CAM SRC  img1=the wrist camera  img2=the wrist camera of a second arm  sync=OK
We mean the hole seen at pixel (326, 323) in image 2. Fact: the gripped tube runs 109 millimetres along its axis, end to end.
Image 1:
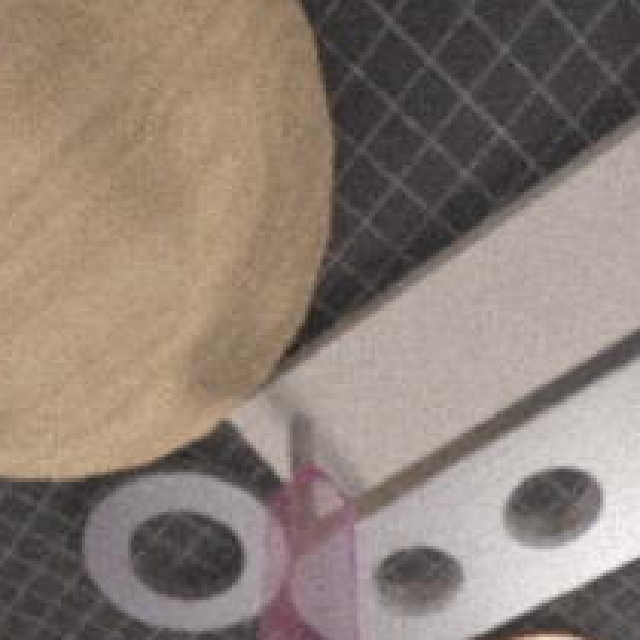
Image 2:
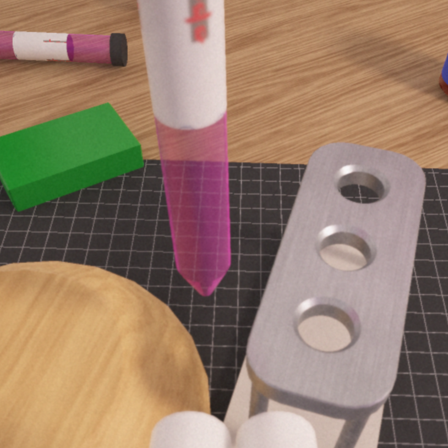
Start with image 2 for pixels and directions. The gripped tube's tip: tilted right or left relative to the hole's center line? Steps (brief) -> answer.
Tip at (205, 291)
50 mm back along its center line: (191, 125)
If it were straight, that would be at (199, 126)
The difference has a component of 8.3 px left
At about 5.4 px/mm, that's 8.3 / 5.4 = 1.5 mm
Its rear end leans asin(1.5 / 50) = 2° that way, so its tip points right
=> right

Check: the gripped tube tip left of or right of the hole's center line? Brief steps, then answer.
Tip at (205, 291), hole at (326, 323)
Gap along the axis ≈ 1.6 mm
Pushed straight in, it lands at (205, 294)
Its miss has a component of 123.4 px left
Scale that way ≈ 3.96 px/mm
Offset = 123.4 / 3.96 = 31.2 mm
=> left

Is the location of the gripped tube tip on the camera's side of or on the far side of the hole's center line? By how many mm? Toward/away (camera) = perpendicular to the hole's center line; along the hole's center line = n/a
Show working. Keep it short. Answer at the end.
Image 2: tip at (205, 291), hole at (326, 323)
Image 1: tip at (310, 470), hole at (416, 582)
Let g be the gap along the axis, d the offset away from image 2's camera, and s the offset to the right in image 2
s ≈ -31.2 mm
In image 2 it looks 0.2 mm out along the axis: 0.58 g + 0.8 d + 0.15 s = 0.2
In image 1 it looks -19.8 mm out along the axis: 0.68 g - 0.43 d + 0.6 s = -19.8
Solving: g = 1.6 mm, d = 5.0 mm
=> 5.0 mm to the far side
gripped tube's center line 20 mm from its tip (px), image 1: (310, 551)
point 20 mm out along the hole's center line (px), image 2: (340, 273)
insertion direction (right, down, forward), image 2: [-0.02, 0.58, 0.82]
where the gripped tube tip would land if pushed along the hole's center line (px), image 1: (310, 464)

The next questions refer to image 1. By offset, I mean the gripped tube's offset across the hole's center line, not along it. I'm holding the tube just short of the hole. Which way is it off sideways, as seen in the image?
Left.
